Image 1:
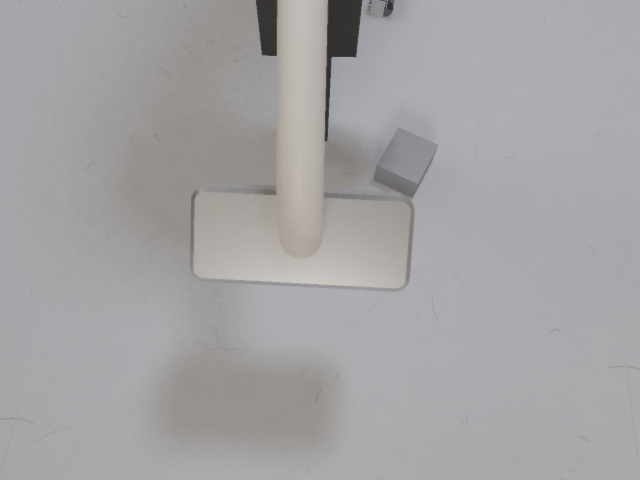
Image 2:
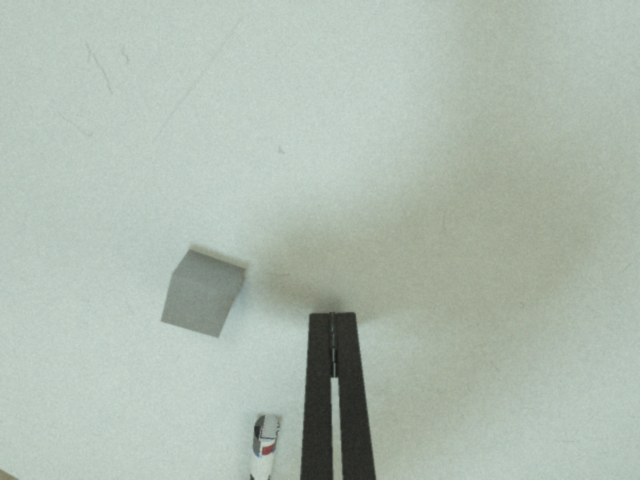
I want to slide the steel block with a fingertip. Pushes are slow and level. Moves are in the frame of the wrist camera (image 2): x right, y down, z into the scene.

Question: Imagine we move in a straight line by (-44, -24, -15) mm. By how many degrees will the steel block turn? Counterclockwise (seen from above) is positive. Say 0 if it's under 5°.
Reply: 34

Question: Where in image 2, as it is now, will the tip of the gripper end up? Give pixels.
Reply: (226, 277)

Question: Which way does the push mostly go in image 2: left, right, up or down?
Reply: left

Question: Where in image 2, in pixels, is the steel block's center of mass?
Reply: (204, 294)

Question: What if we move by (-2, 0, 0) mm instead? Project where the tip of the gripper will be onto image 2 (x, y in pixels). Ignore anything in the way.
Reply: (327, 326)

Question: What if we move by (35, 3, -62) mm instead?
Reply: (485, 413)

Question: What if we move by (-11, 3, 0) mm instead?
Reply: (309, 332)

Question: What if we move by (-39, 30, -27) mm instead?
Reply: (229, 431)

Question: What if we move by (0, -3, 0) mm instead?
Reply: (332, 320)
